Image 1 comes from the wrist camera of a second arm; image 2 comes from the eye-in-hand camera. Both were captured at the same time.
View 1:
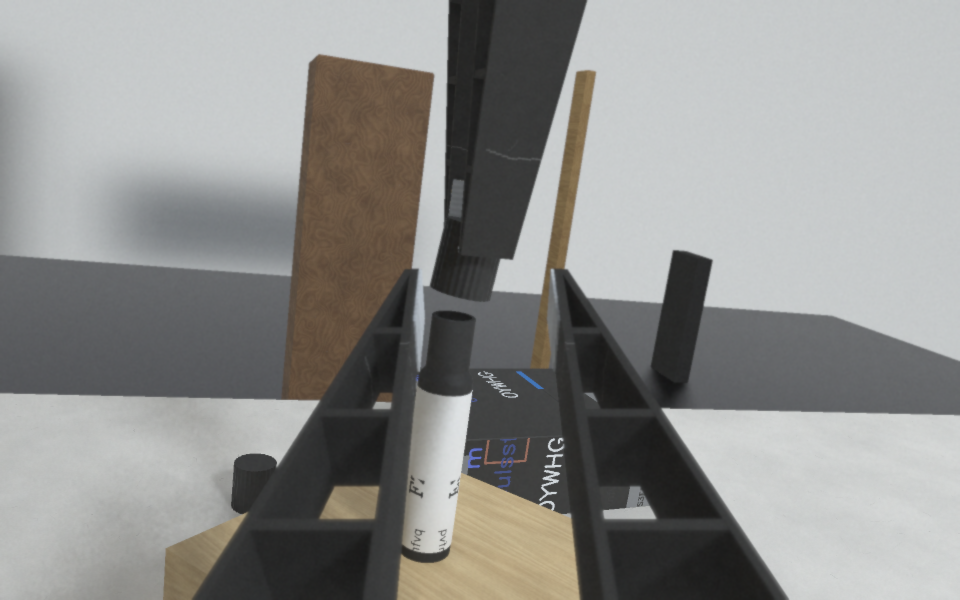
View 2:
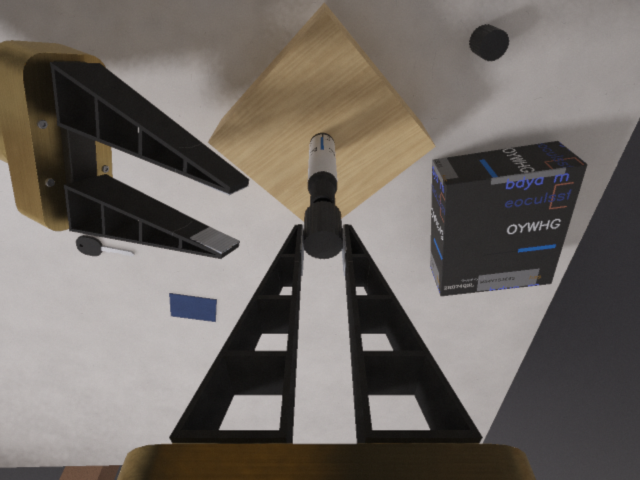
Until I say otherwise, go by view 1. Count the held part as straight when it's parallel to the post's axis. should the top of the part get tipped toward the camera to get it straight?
yes
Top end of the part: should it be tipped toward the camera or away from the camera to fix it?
toward
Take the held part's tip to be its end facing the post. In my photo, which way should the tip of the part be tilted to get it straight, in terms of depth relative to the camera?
Away from the camera
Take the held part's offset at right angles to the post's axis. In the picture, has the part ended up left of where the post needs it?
No
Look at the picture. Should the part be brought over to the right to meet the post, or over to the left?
left
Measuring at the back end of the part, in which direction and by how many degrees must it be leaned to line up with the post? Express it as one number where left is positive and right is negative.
+6°
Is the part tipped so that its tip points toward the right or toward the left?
Its tip points toward the left.
